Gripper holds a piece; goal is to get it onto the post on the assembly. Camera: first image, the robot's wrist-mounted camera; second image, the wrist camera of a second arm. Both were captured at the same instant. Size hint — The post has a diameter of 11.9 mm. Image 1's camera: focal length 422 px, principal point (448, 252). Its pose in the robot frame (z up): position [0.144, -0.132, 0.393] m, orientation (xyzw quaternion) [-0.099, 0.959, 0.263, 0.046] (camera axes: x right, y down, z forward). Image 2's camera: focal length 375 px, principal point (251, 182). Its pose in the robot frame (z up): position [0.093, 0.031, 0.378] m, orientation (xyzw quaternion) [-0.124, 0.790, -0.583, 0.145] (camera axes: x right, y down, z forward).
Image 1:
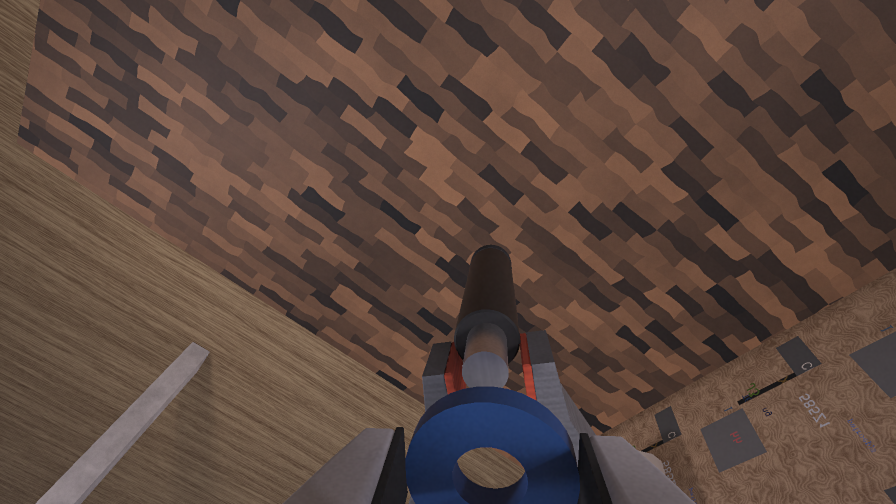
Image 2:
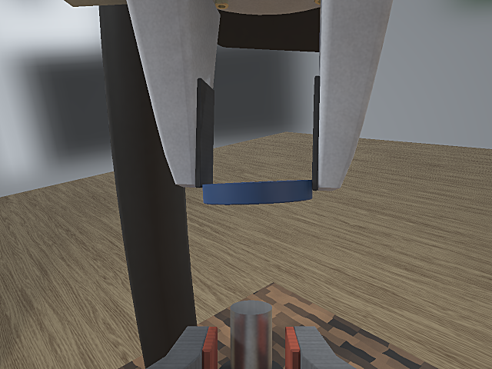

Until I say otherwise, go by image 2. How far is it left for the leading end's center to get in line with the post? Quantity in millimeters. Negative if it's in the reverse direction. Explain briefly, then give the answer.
Leading end at (257, 200), post at (251, 307)
Gap along the axis ≈ 30.1 mm
Pushed straight on, it lands at (257, 308)
Its miss has a component of 6.6 px right
Scale that way ≈ 3.55 px/mm
Offset = 6.6 / 3.55 = 1.9 mm
Answer: 1.9

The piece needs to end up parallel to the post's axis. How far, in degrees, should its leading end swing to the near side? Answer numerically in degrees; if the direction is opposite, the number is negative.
0

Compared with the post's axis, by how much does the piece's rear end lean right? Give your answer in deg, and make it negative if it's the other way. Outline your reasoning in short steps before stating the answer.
Leading end at (257, 200)
10 mm back along its center line: (256, 165)
If it were straight, that would be at (257, 165)
The difference has a component of 1.6 px left
At about 3.58 px/mm, that's 1.6 / 3.58 = 0.4 mm
Its rear end leans asin(0.4 / 10) = 2° that way, so its leading end points right
Answer: -2

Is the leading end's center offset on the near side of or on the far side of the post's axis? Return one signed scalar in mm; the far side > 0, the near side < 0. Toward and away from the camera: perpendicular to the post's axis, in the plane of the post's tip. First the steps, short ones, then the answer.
Image 2: leading end at (257, 200), post at (251, 307)
Image 1: leading end at (491, 458), post at (485, 372)
Let g be the gap along the axis, d the offset away from image 2's camera, and s the offset to the right in image 2
s ≈ 1.9 mm
In image 2 it looks 28.2 mm out along the axis: 0.95 g + 0.33 d = 28.2
In image 1 it looks 15.2 mm out along the axis: 0.49 g - 0.85 d - 0.17 s = 15.2
Solving: g = 30.0 mm, d = -1.0 mm
Answer: -1.0
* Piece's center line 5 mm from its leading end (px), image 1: (489, 478)
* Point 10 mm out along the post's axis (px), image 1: (483, 394)
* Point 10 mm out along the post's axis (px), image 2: (251, 271)
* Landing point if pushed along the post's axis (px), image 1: (492, 374)

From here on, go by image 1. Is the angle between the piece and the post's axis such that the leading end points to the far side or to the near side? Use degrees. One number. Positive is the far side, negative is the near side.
0
